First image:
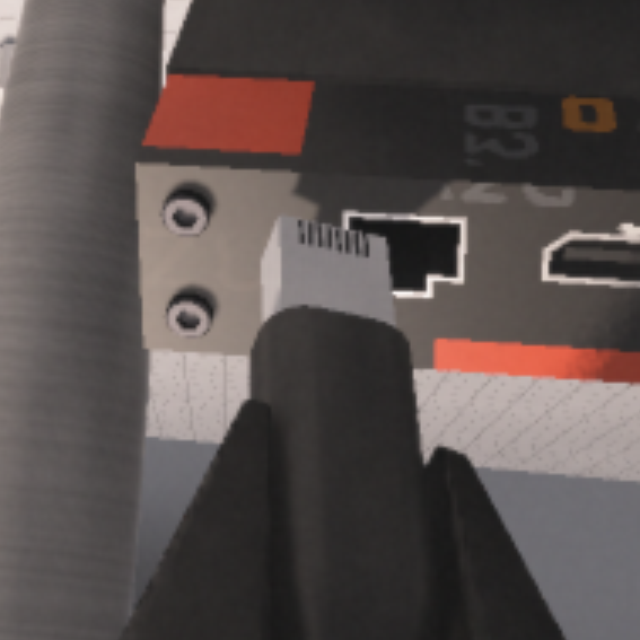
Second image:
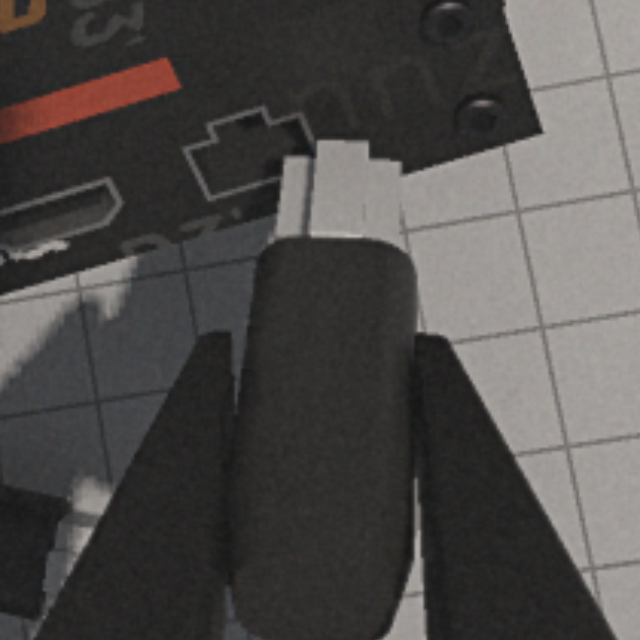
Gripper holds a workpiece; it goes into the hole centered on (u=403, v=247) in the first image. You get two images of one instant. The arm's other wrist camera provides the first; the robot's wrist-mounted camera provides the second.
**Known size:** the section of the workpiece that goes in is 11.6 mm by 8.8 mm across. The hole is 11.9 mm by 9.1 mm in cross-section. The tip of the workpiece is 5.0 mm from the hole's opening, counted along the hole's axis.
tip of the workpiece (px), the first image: (323, 247)
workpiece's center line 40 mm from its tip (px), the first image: (342, 565)
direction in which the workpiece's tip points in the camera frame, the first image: [0.01, -0.54, 0.84]
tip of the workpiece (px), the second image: (343, 184)
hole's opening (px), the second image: (254, 156)
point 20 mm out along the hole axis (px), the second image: (271, 301)
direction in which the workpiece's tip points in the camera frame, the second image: [0.11, -0.46, 0.88]
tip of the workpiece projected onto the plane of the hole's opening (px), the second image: (337, 150)
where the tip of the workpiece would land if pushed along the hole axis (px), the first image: (327, 222)
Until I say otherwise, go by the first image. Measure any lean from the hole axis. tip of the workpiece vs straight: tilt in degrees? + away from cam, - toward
-8°
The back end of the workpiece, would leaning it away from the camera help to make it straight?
No
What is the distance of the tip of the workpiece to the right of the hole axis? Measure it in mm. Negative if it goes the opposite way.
-8.4
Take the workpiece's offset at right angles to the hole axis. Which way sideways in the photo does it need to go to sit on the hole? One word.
right
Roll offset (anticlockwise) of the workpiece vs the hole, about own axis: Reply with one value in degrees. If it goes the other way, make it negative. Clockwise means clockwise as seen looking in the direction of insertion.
-17
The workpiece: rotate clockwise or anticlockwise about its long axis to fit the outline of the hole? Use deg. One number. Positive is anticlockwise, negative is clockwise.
17
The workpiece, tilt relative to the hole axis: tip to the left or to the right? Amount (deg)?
left, 8 deg
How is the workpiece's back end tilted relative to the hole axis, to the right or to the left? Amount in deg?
right, 8 deg
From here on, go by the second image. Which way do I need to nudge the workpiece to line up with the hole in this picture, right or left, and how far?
Left, 8.6 mm
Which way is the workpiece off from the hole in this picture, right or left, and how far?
Right, 8.6 mm
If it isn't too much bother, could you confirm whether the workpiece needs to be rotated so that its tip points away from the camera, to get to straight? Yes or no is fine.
No
